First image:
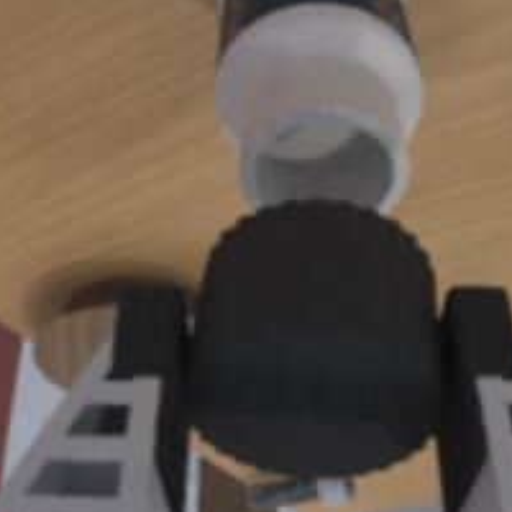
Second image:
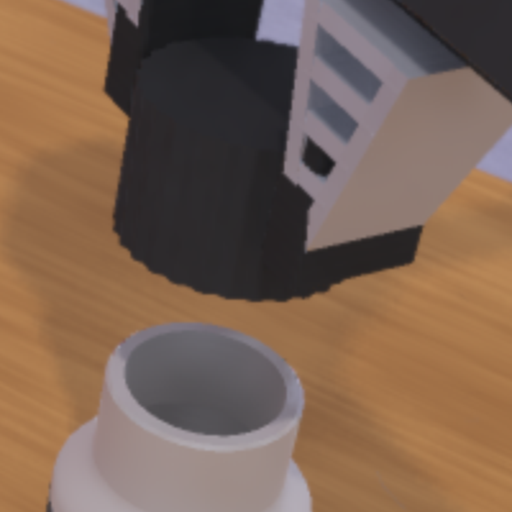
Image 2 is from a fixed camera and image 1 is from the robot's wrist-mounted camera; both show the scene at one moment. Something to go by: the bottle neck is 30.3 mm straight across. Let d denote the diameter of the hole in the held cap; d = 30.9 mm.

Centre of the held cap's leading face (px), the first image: (319, 286)
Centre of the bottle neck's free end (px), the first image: (323, 177)
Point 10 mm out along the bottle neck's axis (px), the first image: (326, 217)
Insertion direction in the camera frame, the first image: [0.00, -0.80, 0.60]
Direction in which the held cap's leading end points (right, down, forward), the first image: [0.08, -0.76, 0.64]
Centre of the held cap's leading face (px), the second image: (233, 236)
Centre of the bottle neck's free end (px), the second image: (205, 381)
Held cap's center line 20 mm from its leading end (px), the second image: (257, 115)
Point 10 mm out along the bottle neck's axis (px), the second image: (216, 330)
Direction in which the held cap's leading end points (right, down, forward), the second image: [-0.10, 0.85, 0.52]
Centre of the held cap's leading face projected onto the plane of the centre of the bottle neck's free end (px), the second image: (204, 373)
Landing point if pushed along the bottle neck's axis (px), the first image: (314, 174)
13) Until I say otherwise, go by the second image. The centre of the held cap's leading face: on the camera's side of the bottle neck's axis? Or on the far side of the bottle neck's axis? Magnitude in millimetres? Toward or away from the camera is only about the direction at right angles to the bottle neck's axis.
Far side, 2 mm
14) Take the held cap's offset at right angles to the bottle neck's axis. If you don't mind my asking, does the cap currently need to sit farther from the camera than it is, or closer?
closer
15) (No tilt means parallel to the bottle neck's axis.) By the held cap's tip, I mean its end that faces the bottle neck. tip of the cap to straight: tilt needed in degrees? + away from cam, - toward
+5°
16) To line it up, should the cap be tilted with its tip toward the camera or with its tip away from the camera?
Tilt it 5° with its tip away from the camera.
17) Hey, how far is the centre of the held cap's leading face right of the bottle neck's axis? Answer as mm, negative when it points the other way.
0
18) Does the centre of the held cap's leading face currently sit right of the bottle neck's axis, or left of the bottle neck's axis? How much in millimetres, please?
0 mm
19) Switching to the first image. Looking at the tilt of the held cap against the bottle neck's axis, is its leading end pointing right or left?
Right
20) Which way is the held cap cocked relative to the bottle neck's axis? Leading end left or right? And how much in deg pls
Right, 4°
